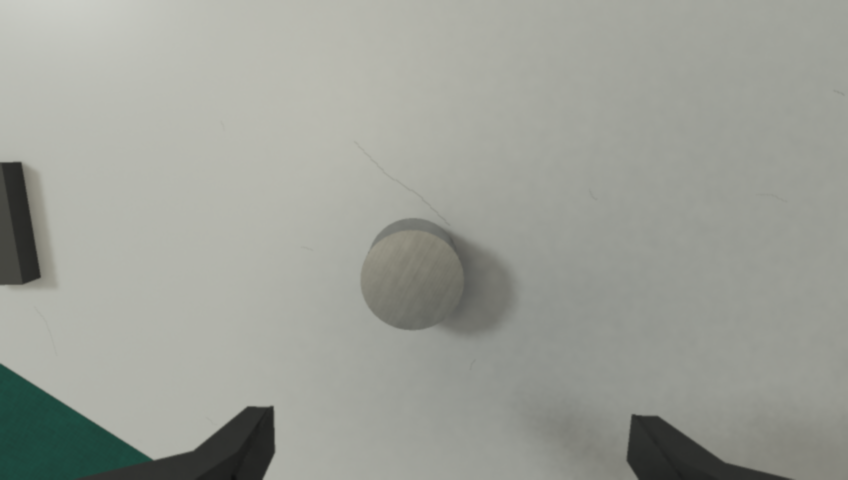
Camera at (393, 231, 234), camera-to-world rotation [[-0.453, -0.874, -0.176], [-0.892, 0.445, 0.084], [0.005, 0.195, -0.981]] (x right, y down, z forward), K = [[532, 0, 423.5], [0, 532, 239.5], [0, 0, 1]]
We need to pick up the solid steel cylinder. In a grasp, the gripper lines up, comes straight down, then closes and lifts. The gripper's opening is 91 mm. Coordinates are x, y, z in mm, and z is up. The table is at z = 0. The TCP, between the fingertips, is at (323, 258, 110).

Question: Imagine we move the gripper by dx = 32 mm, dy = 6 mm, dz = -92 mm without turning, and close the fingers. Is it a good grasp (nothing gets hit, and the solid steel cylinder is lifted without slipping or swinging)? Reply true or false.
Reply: true
